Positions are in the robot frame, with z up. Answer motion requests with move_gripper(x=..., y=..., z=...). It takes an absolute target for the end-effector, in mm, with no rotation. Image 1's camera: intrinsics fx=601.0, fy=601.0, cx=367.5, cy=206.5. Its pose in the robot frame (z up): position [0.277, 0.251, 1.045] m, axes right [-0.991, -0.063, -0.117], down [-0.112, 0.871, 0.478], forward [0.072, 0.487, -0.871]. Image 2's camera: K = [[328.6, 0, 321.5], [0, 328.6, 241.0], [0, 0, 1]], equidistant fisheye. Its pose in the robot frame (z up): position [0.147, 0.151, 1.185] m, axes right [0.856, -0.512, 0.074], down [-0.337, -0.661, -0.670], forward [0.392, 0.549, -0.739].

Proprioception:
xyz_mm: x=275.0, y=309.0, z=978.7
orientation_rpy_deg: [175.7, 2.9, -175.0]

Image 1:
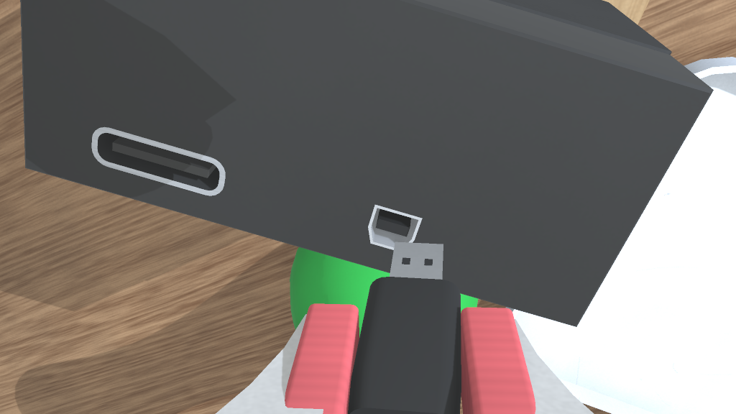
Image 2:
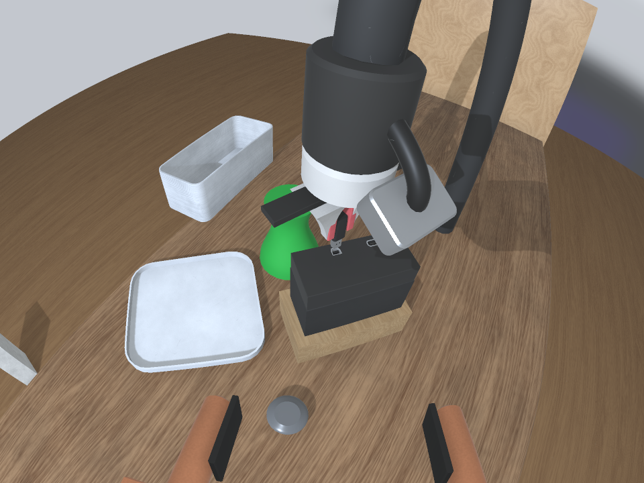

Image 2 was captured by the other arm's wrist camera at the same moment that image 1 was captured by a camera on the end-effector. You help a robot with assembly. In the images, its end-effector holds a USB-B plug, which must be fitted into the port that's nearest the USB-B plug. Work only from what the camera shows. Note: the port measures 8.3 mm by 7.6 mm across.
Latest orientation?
[175.7, 2.9, -175.0]
